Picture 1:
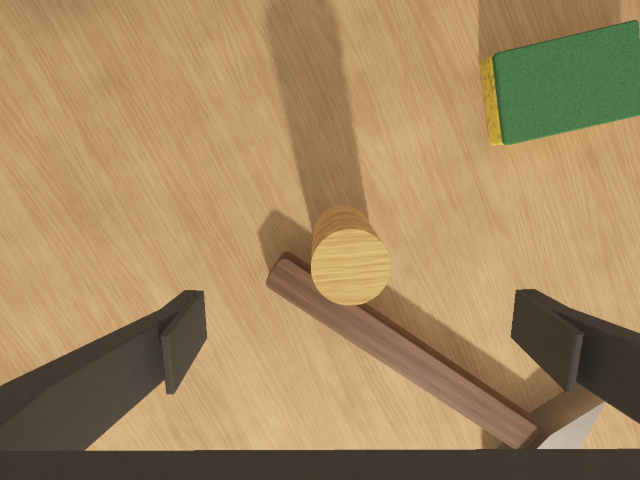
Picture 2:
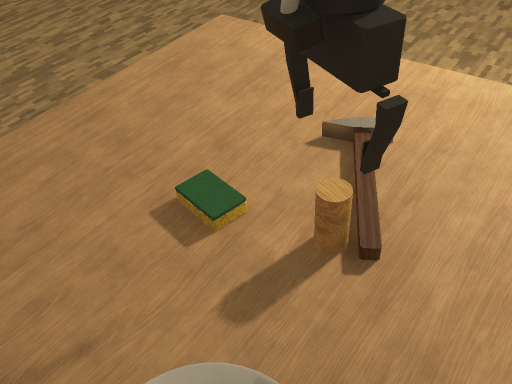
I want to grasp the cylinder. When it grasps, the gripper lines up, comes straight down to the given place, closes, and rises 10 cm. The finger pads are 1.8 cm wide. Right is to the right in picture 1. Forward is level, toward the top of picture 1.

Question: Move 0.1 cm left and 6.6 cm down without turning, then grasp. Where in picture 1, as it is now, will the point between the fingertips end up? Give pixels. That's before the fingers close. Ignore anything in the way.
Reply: (345, 261)

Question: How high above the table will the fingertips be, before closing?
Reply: 9.3 cm

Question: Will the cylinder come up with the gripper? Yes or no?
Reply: No
